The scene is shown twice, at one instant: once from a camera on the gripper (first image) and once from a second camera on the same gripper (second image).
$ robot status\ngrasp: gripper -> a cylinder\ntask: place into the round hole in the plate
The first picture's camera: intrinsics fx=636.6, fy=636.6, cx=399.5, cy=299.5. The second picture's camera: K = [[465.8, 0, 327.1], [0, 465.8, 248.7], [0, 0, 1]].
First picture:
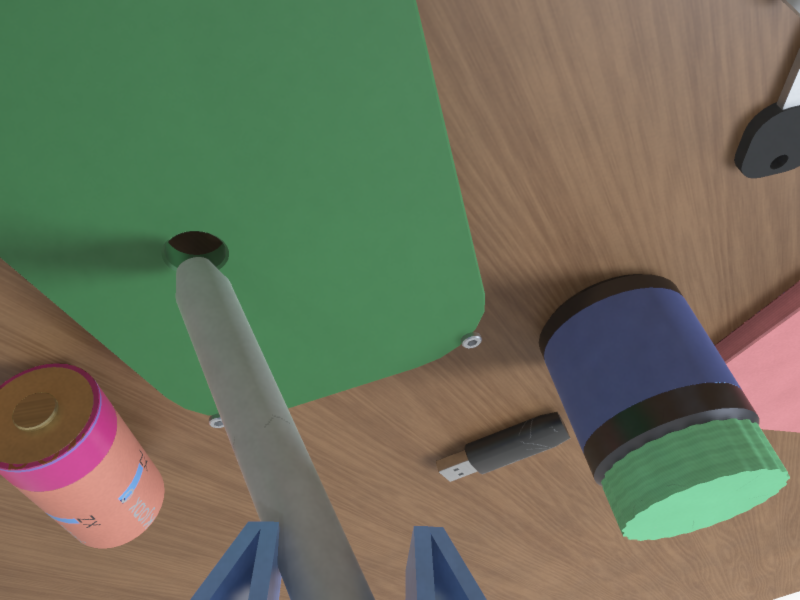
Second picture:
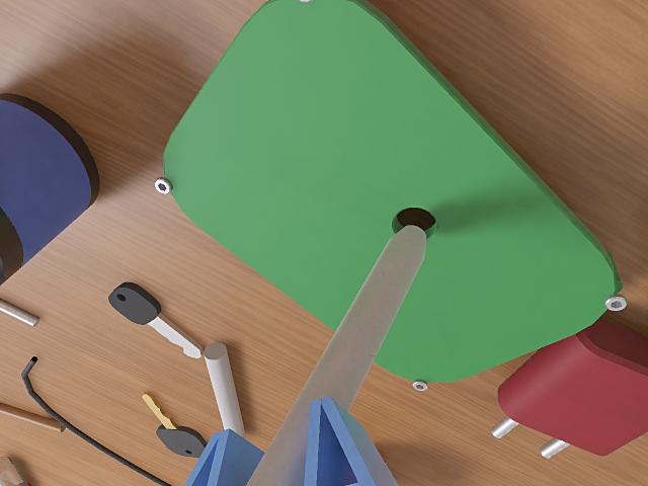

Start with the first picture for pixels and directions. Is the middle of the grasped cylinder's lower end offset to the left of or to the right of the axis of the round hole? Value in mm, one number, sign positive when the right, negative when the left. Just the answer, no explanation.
-0.3
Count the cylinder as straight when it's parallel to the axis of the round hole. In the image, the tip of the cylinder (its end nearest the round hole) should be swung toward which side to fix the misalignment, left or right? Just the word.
right
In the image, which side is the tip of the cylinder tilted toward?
Left
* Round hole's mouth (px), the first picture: x=195, y=254
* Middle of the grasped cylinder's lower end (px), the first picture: x=194, y=270
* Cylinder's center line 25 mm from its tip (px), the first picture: x=244, y=388
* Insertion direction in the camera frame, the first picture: [-0.21, -0.76, 0.61]
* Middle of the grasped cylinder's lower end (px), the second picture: x=414, y=234
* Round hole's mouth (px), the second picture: x=414, y=226
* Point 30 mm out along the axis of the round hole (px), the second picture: x=398, y=318
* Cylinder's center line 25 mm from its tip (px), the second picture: x=370, y=315
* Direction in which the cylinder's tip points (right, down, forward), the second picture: [0.46, -0.66, 0.59]
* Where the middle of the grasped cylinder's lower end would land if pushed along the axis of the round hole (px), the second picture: x=415, y=225
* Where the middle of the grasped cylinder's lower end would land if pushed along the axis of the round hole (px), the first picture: x=194, y=254
